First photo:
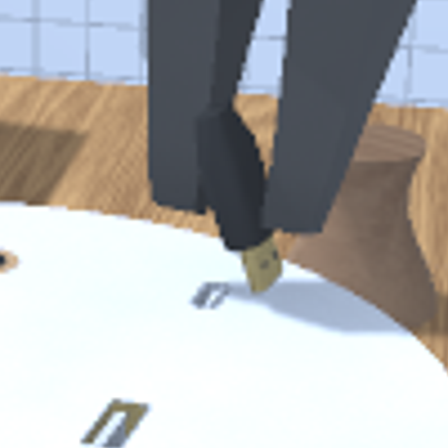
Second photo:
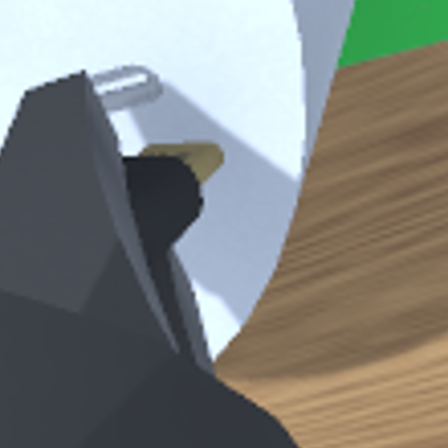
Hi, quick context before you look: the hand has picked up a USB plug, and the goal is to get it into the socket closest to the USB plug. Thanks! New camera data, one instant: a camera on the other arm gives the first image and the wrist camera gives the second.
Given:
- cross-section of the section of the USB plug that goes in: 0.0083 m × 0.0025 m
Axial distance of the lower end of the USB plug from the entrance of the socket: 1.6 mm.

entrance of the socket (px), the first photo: (210, 295)
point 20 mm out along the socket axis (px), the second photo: (34, 259)
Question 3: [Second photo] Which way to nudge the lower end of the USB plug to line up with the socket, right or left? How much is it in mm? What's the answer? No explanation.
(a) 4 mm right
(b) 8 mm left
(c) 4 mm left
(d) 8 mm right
b
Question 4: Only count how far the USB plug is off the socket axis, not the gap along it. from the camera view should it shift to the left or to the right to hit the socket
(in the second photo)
to the left
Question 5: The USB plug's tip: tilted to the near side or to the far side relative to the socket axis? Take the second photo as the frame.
far side
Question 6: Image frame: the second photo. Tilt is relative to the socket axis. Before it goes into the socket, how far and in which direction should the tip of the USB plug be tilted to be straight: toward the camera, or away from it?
12.8° toward the camera
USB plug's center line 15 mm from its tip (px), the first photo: (237, 185)
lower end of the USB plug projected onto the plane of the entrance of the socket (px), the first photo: (267, 292)
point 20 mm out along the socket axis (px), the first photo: (216, 161)
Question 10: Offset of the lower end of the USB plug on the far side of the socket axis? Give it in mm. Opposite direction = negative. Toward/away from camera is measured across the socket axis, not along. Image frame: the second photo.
+2
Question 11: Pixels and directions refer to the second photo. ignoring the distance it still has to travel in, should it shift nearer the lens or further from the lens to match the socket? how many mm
nearer the lens, 2 mm
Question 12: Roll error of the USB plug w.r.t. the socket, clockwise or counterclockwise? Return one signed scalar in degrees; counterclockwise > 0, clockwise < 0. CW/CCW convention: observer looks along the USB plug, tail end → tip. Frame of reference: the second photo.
-9.3
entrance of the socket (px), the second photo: (113, 91)
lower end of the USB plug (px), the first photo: (268, 282)
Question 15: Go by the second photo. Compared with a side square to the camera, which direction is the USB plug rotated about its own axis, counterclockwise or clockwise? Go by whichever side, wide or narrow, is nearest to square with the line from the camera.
clockwise
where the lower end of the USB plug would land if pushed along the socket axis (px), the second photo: (189, 142)
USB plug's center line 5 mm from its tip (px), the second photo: (158, 178)
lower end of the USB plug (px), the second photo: (184, 155)
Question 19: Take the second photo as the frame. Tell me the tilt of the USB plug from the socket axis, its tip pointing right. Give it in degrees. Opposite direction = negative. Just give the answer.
+15.8
